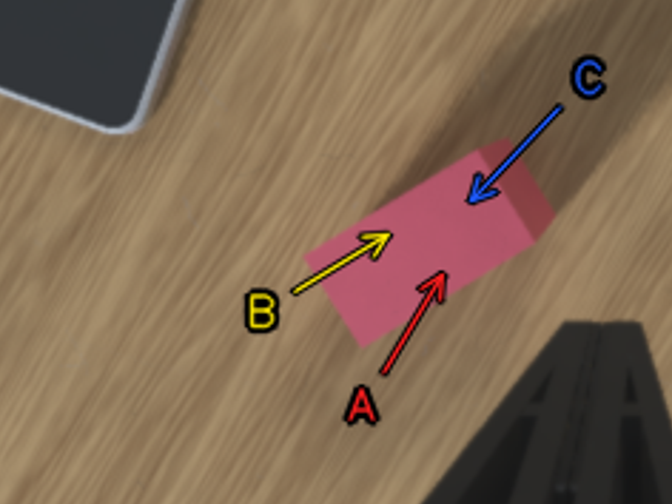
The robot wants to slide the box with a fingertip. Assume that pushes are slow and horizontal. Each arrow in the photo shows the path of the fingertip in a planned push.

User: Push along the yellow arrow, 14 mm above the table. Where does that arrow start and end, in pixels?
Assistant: From [294, 291] to [387, 234]

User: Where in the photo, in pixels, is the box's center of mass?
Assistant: [440, 234]

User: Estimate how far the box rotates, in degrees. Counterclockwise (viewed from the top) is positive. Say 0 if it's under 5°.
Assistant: -11
